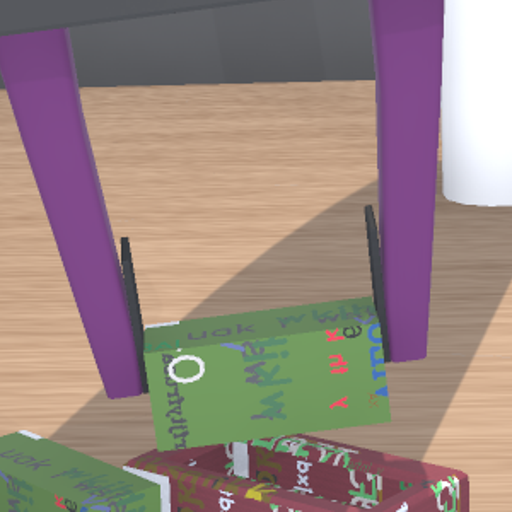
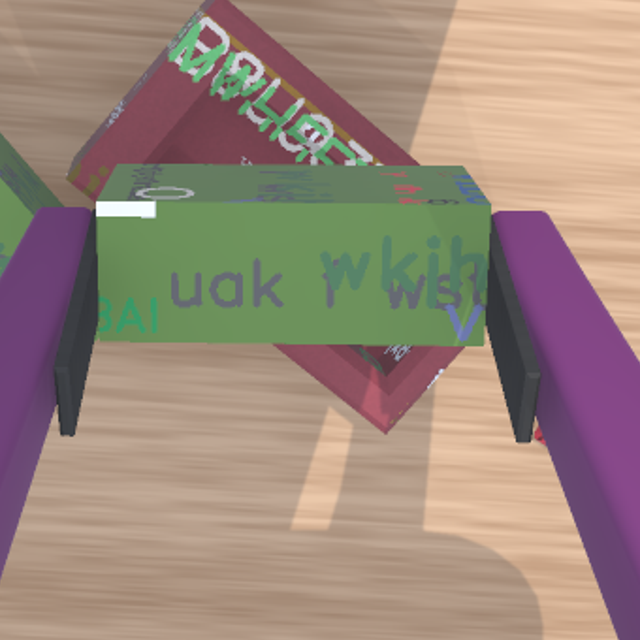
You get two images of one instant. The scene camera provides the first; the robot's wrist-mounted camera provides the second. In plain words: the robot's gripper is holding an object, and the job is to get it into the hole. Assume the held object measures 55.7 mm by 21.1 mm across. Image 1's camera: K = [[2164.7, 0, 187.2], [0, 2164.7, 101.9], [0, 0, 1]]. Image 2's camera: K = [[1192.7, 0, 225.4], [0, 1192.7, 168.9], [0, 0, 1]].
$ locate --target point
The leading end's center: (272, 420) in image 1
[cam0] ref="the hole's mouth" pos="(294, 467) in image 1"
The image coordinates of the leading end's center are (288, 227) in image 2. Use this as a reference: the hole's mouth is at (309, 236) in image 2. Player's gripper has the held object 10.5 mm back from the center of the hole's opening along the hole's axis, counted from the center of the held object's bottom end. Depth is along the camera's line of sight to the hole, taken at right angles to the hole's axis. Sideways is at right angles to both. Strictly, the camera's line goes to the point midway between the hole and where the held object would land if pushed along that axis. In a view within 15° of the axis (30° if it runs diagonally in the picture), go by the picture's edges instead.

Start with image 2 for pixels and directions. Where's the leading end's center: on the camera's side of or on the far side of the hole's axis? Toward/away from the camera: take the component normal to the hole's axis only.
Camera's side
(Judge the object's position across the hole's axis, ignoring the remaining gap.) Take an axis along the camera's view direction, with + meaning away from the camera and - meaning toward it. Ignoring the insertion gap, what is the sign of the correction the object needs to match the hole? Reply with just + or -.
+
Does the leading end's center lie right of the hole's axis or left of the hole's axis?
Left
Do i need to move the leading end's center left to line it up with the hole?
No
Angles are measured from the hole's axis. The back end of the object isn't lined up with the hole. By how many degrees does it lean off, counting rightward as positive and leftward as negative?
-6°
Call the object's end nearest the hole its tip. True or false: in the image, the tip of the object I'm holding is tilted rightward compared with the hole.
True
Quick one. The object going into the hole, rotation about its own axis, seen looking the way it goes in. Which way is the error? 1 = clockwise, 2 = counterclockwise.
2
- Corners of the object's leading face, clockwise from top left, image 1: (158, 419), (383, 391), (391, 421), (157, 451)
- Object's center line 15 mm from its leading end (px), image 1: (264, 362)
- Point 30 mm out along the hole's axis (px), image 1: (290, 347)
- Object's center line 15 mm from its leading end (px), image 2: (290, 254)
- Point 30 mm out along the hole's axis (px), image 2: (335, 285)
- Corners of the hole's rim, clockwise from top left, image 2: (226, 82), (471, 288), (388, 381), (142, 181)
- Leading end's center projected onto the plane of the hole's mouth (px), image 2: (282, 213)
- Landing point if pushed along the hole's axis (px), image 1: (274, 462)
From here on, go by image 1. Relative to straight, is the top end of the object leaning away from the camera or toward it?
It leans 2 degrees toward the camera.
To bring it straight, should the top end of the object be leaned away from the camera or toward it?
Lean it 2 degrees away from the camera.
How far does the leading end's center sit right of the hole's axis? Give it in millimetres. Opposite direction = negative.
-5.0
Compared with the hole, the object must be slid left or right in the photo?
Right
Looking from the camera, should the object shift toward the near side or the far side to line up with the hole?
Near side
